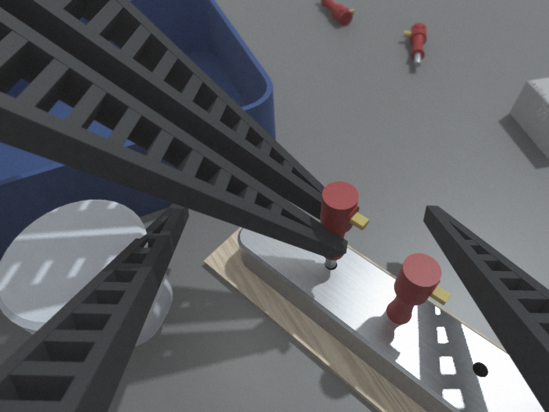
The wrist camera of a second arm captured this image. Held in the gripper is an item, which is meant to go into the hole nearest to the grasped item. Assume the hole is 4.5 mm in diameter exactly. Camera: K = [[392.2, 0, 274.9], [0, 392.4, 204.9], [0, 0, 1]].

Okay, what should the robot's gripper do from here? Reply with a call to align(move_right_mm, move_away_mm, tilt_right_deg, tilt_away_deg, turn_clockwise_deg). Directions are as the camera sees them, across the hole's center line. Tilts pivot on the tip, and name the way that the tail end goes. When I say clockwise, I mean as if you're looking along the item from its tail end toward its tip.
align(0.2, -0.1, 0, 0, 0)

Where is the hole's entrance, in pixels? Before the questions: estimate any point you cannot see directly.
(331, 264)

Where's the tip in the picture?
(330, 263)

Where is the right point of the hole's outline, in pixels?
(337, 265)

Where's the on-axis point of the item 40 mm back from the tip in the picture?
(340, 195)

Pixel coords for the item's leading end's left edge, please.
(325, 262)

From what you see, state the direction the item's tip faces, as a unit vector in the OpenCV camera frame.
[0.04, 0.60, 0.80]

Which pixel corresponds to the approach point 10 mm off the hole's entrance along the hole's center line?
(333, 250)

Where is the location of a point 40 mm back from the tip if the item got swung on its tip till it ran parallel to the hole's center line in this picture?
(340, 195)

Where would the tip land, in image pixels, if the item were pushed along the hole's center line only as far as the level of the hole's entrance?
(330, 264)
